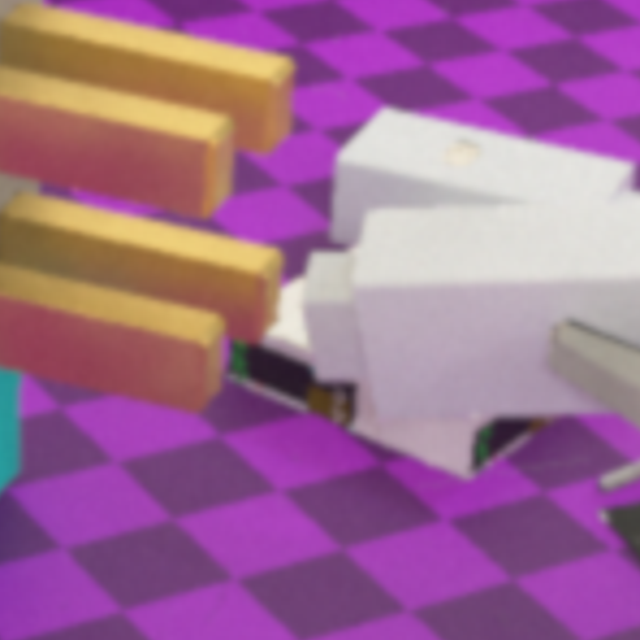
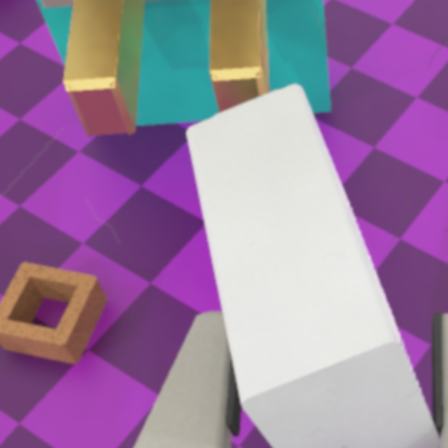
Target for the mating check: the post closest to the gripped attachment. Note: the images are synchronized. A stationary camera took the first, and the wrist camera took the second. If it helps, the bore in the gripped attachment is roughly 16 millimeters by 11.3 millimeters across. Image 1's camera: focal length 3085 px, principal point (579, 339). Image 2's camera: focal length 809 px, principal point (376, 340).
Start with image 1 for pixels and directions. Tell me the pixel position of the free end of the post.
(273, 298)

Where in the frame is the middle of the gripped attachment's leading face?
(314, 316)

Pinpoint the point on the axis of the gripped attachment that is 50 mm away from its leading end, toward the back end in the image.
(586, 308)

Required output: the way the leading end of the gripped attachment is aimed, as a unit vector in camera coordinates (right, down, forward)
[-0.99, 0.03, 0.13]

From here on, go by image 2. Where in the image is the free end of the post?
(241, 102)

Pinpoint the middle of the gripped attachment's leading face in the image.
(264, 139)

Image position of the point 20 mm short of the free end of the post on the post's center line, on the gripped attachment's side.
(242, 179)

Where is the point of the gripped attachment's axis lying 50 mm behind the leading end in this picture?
(318, 316)

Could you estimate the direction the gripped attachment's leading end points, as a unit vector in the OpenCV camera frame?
[-0.26, -0.73, 0.63]

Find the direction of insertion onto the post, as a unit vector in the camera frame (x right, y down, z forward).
[-0.09, -0.87, 0.49]

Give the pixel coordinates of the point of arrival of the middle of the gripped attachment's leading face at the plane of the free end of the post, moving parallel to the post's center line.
(263, 115)

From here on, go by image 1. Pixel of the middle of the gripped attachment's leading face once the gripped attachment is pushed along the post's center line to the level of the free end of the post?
(279, 309)

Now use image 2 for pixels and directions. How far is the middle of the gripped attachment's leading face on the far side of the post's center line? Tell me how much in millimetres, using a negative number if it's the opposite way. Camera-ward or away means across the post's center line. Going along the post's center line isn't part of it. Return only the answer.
3.5

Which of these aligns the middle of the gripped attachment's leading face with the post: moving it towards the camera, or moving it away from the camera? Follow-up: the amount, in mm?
Towards, 3.5 mm

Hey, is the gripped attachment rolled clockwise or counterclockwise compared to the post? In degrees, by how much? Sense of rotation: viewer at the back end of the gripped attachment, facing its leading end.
Counterclockwise, 13°

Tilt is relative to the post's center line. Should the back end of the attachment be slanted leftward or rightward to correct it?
It should be slanted leftward.

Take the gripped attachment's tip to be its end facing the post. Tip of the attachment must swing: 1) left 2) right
2

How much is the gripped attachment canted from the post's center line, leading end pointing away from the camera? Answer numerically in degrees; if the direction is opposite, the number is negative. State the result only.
12

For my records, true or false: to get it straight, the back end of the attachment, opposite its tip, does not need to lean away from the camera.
False

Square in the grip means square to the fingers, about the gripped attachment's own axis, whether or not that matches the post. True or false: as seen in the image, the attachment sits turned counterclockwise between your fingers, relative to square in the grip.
True

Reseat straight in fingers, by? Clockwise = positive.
+16°

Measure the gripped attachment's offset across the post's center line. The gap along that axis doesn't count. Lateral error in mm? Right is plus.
4.3 mm
